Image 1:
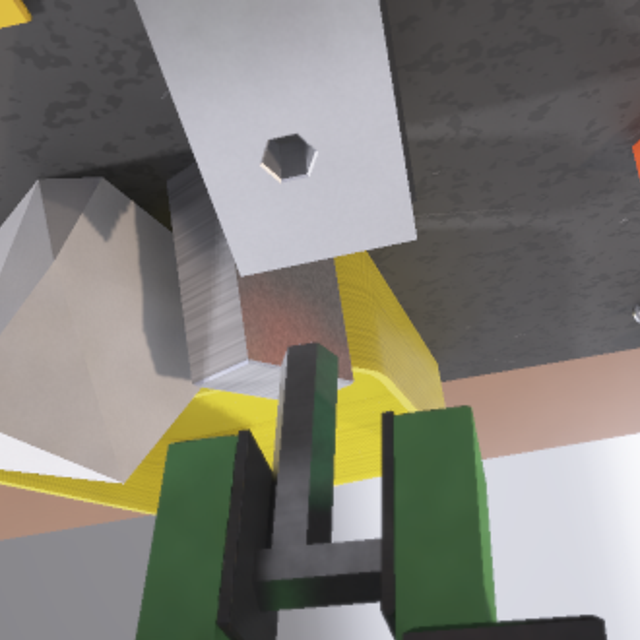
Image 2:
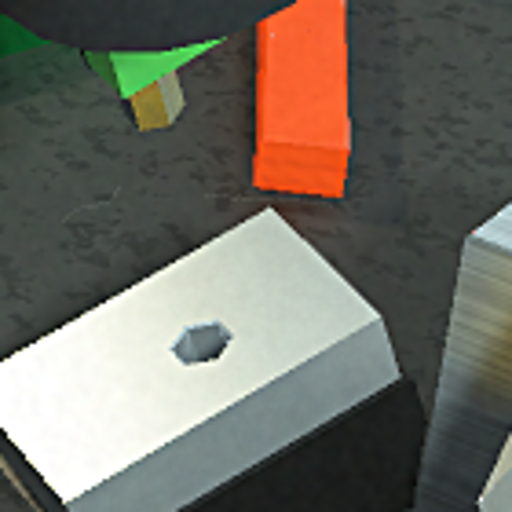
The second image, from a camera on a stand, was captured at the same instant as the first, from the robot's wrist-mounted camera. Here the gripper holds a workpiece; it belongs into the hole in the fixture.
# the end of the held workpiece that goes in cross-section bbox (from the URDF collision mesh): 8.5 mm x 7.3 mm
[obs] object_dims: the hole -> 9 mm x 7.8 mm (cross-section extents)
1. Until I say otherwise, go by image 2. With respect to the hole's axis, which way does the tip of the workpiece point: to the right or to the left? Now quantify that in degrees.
left, 2 degrees
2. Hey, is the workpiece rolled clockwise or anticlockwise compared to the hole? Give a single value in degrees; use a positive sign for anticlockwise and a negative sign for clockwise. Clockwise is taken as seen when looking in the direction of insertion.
3
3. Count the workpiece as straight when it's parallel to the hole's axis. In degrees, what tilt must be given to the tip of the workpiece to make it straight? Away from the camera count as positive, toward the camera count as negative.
-6°
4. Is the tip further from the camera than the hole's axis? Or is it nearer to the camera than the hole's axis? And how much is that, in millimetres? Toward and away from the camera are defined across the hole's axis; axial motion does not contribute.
further, 1 mm
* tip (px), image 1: (309, 358)
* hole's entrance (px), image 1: (288, 158)
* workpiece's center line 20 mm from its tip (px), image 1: (302, 475)
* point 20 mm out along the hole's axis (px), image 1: (295, 238)
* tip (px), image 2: (155, 112)
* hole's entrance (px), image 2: (201, 342)
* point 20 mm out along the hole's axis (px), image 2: (163, 239)
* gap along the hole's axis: 40 mm
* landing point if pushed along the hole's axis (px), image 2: (231, 325)
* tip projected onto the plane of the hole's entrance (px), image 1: (295, 184)
